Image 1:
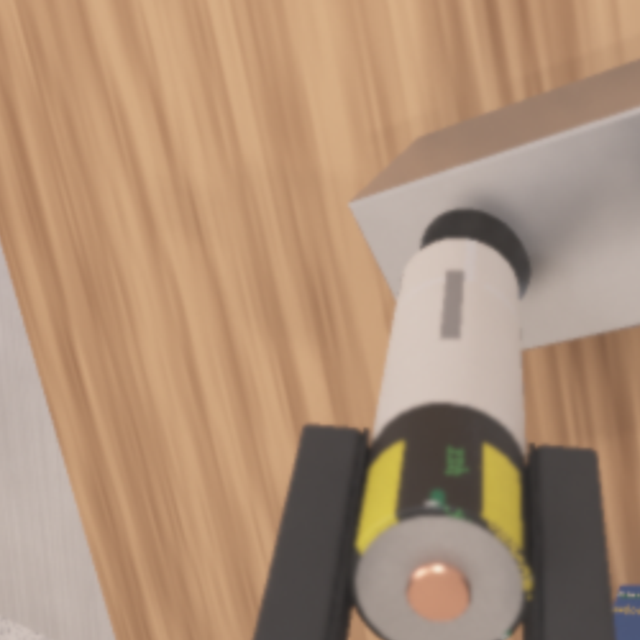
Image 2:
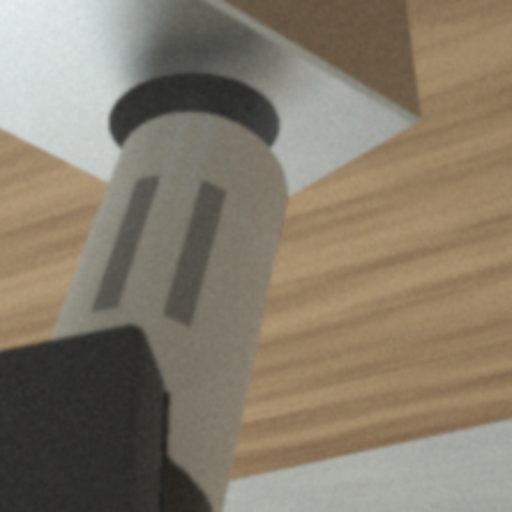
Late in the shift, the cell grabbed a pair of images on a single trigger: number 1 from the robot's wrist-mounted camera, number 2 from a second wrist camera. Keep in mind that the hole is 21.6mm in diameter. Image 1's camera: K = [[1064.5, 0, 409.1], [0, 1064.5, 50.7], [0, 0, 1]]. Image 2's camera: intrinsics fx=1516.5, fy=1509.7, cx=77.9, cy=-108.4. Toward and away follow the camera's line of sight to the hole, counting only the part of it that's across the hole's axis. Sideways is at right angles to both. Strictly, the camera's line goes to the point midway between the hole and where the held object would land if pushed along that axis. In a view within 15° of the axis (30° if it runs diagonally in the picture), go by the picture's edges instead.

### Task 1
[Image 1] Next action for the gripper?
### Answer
Tilt the grasped battery's back end 15 degrees to the left and 13 degrees further from the camera, pivoting on its tip. Shift the grasped battery 1 mm to the left and 1 mm nearer to the camera. Then slide it straight in.
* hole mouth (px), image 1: (474, 262)
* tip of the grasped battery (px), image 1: (458, 292)
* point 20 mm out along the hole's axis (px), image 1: (432, 318)
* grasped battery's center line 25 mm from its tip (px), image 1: (453, 370)
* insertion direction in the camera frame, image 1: [0.40, -0.30, 0.87]
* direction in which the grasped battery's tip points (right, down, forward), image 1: [0.08, -0.26, 0.96]
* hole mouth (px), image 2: (193, 125)
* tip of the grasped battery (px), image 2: (201, 181)
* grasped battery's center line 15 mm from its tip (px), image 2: (177, 263)
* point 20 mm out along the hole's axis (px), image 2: (193, 265)
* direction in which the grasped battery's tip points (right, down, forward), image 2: [0.25, -0.46, 0.85]
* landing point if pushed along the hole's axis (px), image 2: (201, 122)
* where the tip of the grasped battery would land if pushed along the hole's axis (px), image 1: (476, 268)
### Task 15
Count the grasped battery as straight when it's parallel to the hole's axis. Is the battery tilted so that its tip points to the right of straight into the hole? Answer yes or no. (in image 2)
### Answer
yes
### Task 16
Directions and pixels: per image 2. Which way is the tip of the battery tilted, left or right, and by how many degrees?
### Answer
Right, 10 degrees
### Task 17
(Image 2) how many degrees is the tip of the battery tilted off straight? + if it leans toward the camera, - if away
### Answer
-17°
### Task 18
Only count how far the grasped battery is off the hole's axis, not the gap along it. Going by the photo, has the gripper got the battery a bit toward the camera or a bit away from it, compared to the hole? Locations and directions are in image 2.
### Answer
A bit toward the camera, 1 mm.
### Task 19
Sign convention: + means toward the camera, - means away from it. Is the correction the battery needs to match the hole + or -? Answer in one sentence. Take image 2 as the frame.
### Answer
The correction is -.
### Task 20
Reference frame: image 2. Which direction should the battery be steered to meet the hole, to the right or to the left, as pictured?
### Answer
It should be steered to the left.
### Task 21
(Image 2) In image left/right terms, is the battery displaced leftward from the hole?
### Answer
No
